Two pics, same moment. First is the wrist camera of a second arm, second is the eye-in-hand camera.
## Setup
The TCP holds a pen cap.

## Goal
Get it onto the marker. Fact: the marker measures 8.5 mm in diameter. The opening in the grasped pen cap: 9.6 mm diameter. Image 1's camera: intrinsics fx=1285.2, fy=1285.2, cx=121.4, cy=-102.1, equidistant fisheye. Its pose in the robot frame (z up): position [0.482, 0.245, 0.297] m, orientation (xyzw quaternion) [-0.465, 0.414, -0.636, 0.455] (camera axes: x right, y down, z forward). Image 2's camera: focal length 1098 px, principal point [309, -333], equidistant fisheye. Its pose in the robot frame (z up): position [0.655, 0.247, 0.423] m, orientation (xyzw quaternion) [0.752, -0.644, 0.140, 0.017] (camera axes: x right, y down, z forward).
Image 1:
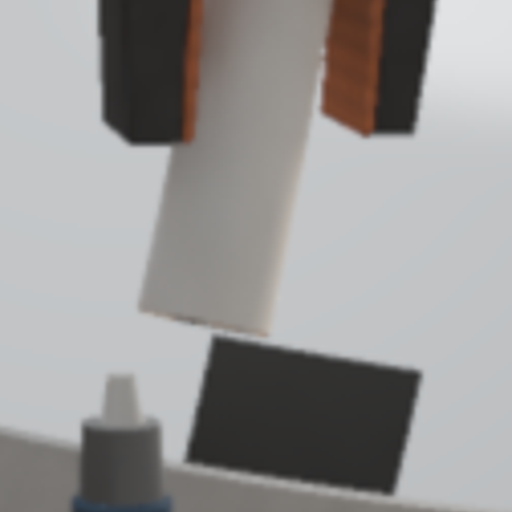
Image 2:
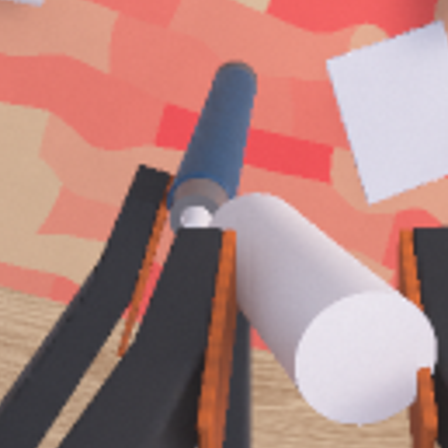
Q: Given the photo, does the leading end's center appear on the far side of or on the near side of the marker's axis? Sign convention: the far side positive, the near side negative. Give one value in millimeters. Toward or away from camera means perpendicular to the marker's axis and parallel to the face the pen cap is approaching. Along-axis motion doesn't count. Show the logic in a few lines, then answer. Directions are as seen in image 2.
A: Image 2: leading end at [254, 241], marker at [193, 230]
Image 1: leading end at [202, 324], marker at [121, 373]
Let g be the gap along the axis, d the offset away from image 2's camera, and s the offset to the right in image 2
s ≈ 8.2 mm
In image 2 it looks -0.8 mm out along the axis: 0.33 g + 0.94 d - 0.08 s = -0.8
In image 1 it looks 4.7 mm out along the axis: 0.99 g - 0.17 d + 0.02 s = 4.7
Solving: g = 4.3 mm, d = -1.7 mm
Answer: -1.7
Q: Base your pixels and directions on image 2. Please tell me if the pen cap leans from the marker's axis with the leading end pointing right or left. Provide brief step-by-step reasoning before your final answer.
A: Leading end at [254, 241]
30 mm back along its center line: [315, 306]
If it were straight, that would be at [245, 329]
The difference has a component of 64.8 px right
At about 9.6 px/mm, that's 64.8 / 9.6 = 6.8 mm
Its tail end leans asin(6.8 / 30) = 13° that way, so its leading end points left
Answer: Left
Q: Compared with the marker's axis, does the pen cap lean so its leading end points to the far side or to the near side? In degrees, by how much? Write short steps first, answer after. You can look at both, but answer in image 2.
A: Leading end at [254, 241]
30 mm back along its center line: [315, 306]
If it were straight, that would be at [245, 329]
The difference has a component of 31.2 px to the near side
At about 8.46 px/mm, that's 31.2 / 8.46 = 3.7 mm
Its tail end leans asin(3.7 / 30) = 7° that way, so its leading end points to the far side
Answer: Far side, 7°
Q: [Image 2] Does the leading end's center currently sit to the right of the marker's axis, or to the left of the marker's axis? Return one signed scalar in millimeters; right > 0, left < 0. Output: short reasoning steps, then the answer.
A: Leading end at [254, 241], marker at [193, 230]
Gap along the axis ≈ 4.4 mm
Pushed straight on, it lands at [255, 230]
Its miss has a component of 61.2 px right
Scale that way ≈ 7.49 px/mm
Offset = 61.2 / 7.49 = 8.2 mm
Answer: 8.2
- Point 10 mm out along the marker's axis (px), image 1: [121, 271]
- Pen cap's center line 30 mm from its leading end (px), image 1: [260, 35]
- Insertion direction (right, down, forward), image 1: [0.00, 0.98, -0.20]
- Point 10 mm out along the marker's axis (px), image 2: [186, 254]
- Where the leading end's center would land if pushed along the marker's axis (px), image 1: [202, 368]
